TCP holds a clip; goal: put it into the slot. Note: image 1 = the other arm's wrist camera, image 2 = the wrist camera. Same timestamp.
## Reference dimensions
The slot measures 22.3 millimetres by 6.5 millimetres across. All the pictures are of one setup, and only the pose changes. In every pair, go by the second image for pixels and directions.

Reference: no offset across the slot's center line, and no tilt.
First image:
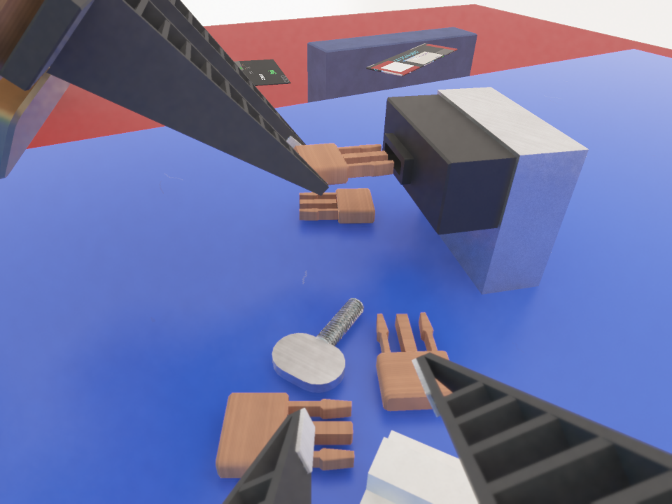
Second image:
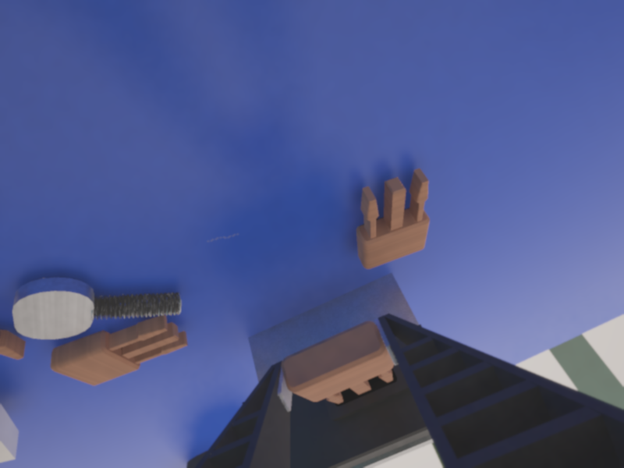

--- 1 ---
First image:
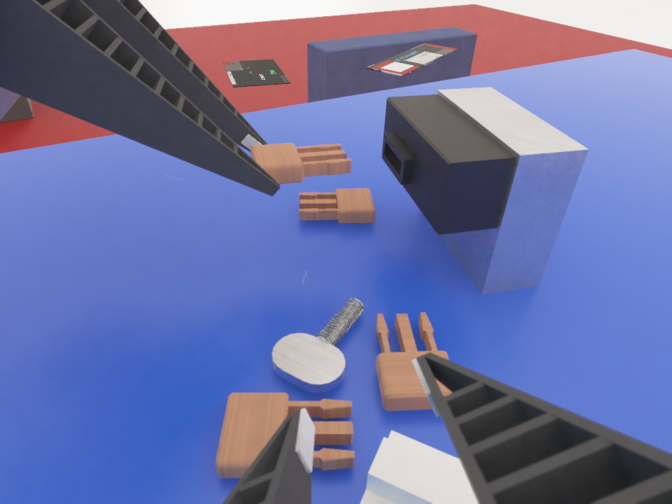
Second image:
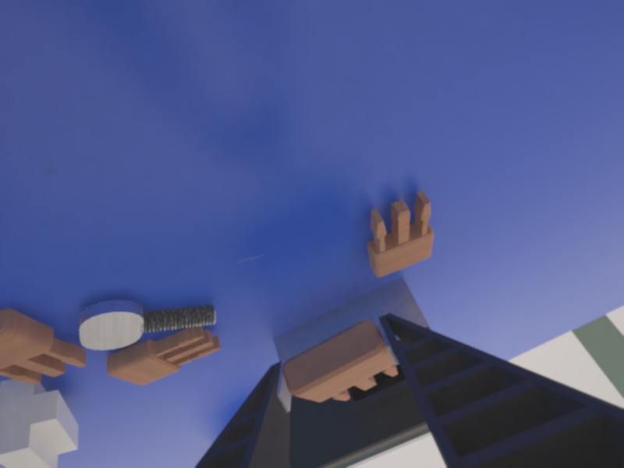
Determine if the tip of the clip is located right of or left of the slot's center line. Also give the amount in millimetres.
0.8 mm right

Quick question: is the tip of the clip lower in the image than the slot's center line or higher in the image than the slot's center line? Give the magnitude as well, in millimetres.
1.8 mm lower

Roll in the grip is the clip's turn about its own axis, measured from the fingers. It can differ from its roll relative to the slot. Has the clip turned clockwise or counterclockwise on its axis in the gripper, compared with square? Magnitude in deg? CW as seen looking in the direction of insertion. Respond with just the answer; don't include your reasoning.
3 deg counterclockwise

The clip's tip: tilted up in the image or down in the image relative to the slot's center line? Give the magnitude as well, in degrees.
0 deg

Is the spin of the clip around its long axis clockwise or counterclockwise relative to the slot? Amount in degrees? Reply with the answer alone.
3 deg counterclockwise
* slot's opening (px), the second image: (377, 381)
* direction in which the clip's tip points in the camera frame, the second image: [0.34, 0.45, 0.82]
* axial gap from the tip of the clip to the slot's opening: 21.8 mm

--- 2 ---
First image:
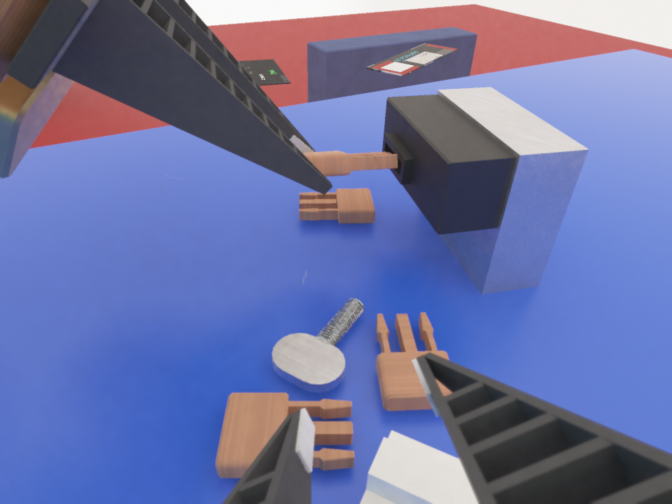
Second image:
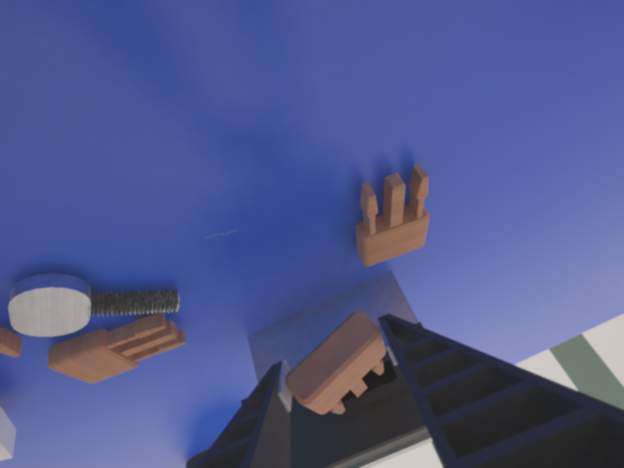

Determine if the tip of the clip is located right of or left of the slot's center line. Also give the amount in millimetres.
1.8 mm left

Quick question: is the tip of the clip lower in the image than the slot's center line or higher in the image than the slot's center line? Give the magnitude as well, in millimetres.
1.1 mm lower

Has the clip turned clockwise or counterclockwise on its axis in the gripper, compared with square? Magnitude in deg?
21 deg counterclockwise

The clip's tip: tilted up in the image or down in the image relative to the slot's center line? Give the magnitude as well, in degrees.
1 deg down

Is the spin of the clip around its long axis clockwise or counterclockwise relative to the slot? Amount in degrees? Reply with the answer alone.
21 deg counterclockwise
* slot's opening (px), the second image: (362, 382)
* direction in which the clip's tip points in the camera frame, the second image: [0.25, 0.51, 0.82]
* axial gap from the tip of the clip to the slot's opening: 1.4 mm
